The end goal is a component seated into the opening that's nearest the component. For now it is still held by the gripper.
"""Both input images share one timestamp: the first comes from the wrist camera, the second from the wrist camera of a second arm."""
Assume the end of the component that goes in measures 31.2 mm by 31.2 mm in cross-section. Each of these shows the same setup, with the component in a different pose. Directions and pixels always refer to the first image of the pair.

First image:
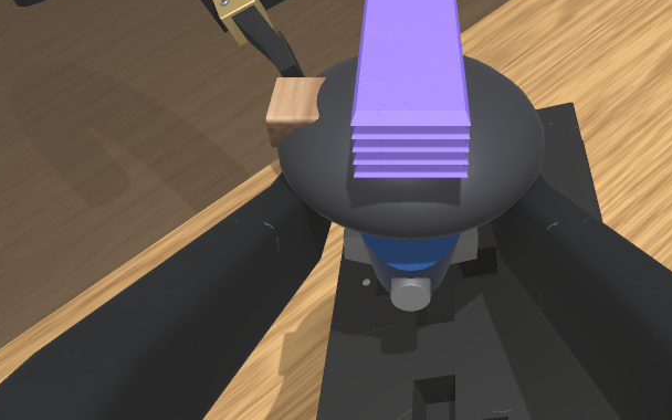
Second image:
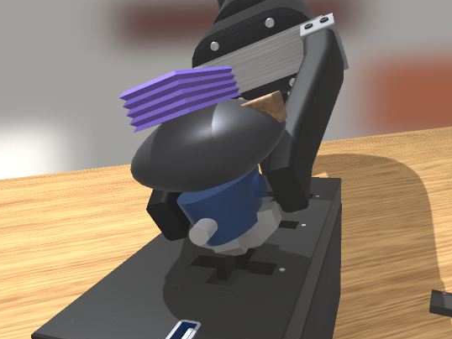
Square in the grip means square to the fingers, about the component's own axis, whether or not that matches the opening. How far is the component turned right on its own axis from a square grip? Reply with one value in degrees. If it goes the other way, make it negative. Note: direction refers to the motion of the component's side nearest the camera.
0
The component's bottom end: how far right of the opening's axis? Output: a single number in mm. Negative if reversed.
-5
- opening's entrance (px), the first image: (435, 271)

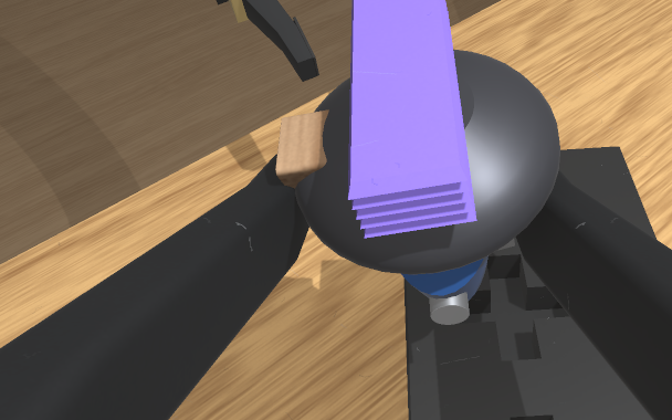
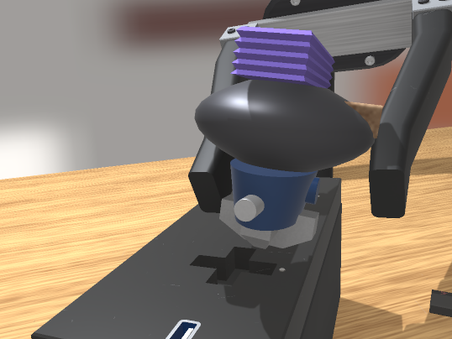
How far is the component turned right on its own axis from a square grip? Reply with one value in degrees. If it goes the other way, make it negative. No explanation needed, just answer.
3
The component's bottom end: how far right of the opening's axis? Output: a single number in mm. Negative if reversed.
-15
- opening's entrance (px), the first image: (511, 304)

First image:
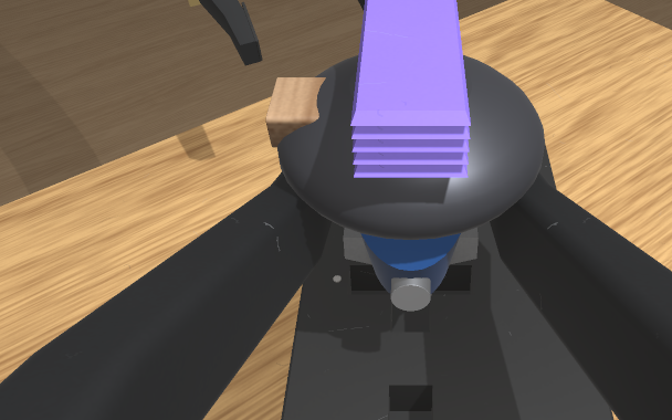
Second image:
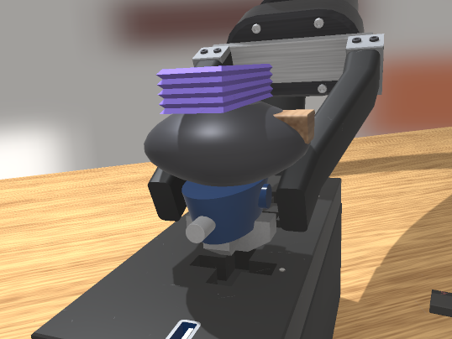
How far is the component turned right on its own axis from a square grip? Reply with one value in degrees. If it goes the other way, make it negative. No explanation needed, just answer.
0
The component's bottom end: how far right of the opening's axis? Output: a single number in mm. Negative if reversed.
0
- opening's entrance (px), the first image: (410, 279)

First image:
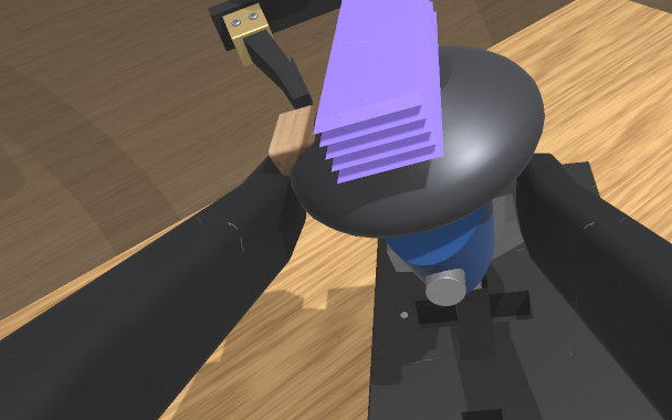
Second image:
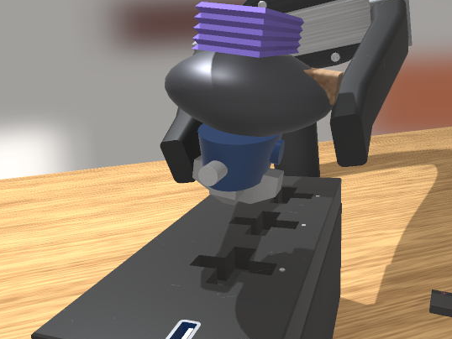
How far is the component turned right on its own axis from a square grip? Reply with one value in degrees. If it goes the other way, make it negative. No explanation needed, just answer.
-1
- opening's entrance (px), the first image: (472, 309)

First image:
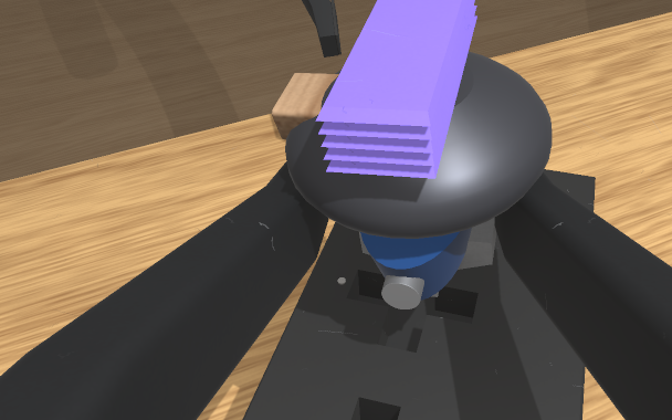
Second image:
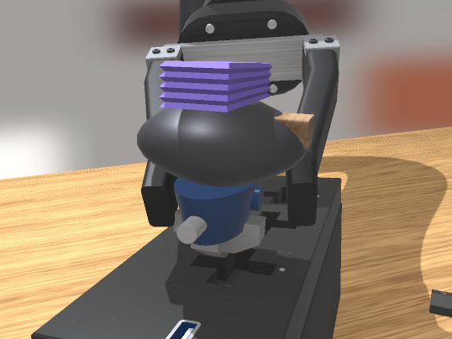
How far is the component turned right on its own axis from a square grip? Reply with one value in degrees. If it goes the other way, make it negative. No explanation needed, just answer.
-11
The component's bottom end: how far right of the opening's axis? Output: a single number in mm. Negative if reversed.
5
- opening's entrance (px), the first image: (412, 295)
